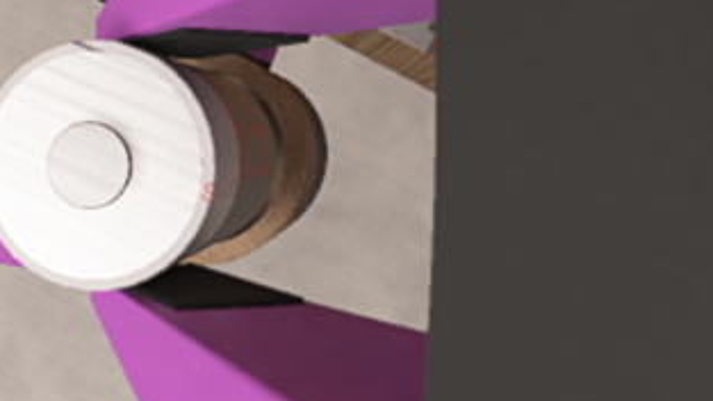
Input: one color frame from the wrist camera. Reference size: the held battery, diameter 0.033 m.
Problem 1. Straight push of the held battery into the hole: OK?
Yes. It's lined up and straight, so guide it straight in.
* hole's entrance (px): [197, 157]
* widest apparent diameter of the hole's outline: 176 px
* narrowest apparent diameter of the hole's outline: 171 px
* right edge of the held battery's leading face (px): [276, 157]
